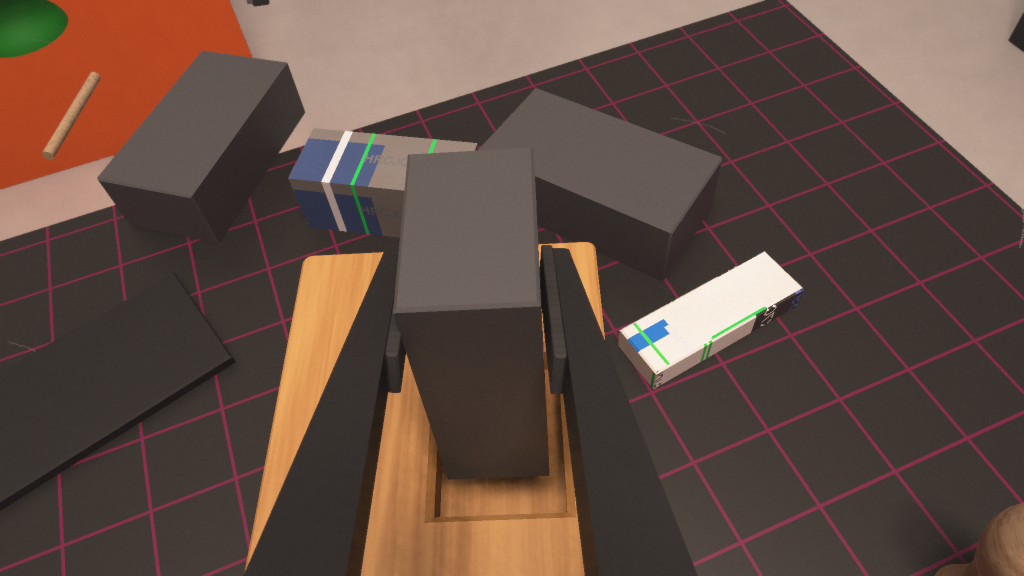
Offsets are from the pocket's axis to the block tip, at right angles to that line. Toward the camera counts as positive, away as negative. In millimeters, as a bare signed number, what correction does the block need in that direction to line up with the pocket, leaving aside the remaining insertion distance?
4

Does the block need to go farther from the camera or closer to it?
Closer to the camera, by 4 mm.

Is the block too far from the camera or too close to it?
Too far from the camera, by 4 mm.
